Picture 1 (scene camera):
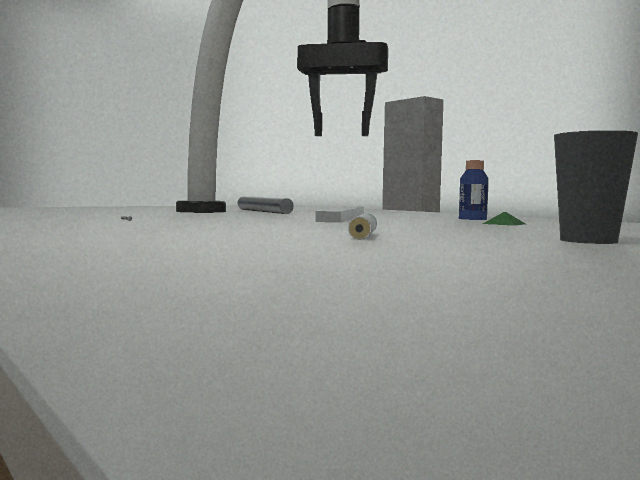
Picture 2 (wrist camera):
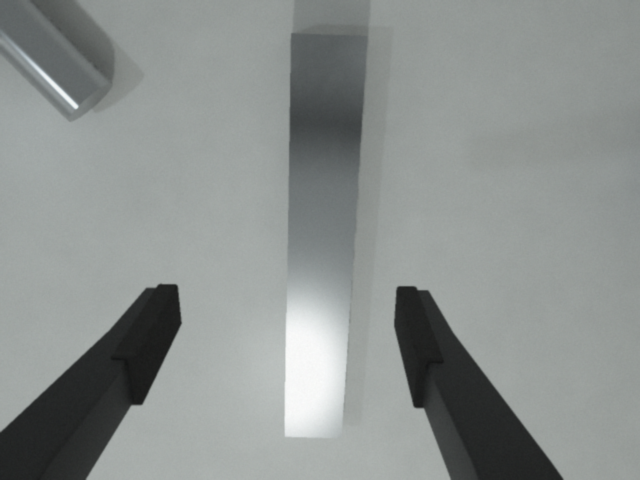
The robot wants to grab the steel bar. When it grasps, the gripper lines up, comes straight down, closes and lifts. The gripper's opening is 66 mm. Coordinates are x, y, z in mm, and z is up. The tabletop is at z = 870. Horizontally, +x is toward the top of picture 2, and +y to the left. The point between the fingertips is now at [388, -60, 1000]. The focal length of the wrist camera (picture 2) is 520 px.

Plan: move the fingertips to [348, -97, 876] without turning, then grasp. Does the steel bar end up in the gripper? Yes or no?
No
